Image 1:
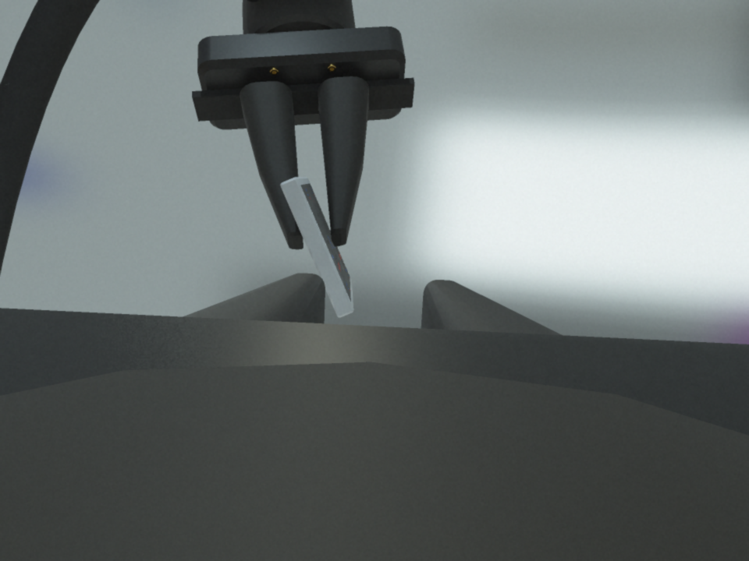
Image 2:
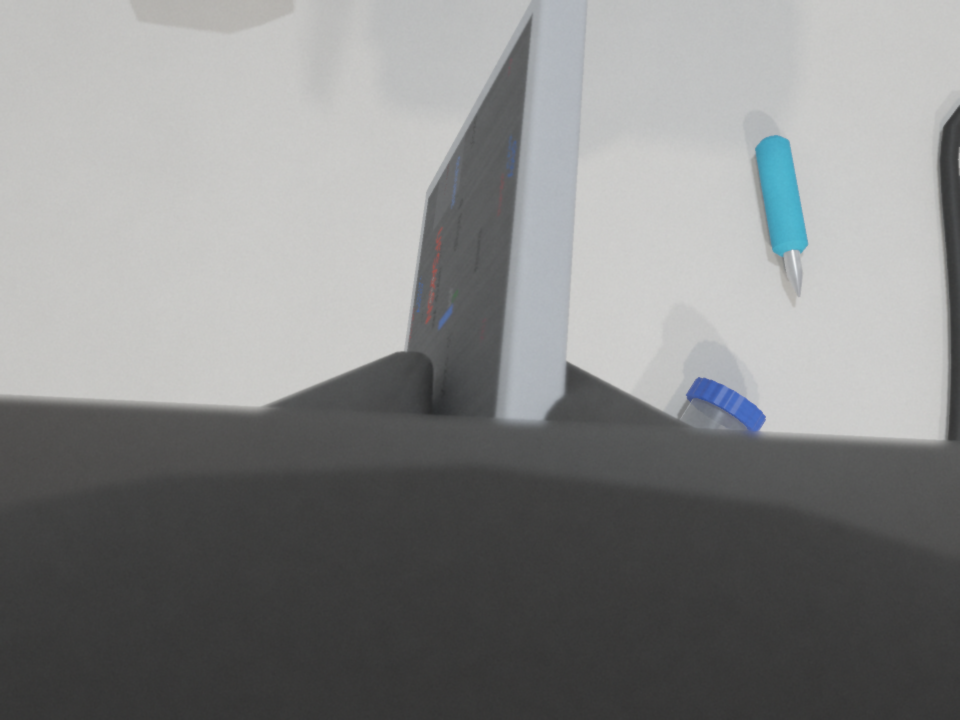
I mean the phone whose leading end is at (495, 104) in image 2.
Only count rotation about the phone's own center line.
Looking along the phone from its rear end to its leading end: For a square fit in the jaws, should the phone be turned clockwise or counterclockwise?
counterclockwise
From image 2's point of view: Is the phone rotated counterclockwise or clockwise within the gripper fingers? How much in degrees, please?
clockwise, 19 degrees
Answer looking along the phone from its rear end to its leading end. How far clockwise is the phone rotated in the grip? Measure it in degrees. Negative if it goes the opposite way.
19
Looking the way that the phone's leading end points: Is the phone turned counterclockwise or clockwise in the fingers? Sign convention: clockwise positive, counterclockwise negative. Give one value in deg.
19
